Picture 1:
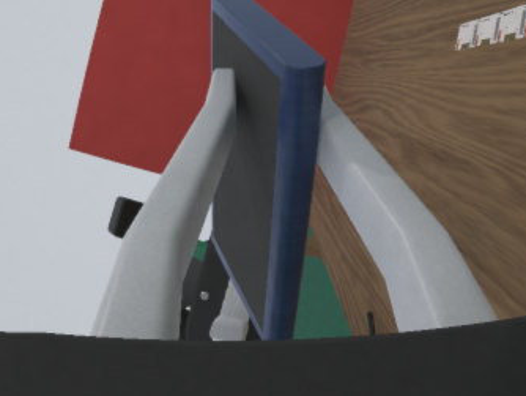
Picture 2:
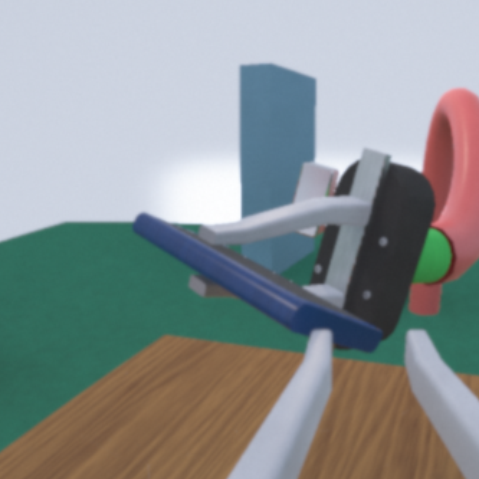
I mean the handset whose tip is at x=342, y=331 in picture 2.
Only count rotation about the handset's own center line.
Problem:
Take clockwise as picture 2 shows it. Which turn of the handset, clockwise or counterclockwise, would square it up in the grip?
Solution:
counterclockwise

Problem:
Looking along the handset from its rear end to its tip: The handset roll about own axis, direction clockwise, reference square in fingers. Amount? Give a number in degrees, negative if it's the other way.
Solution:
-19

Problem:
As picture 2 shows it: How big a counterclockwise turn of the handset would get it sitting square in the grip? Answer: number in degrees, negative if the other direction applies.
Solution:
19

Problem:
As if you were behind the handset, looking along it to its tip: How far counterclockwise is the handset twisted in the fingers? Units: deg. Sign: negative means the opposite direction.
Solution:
19
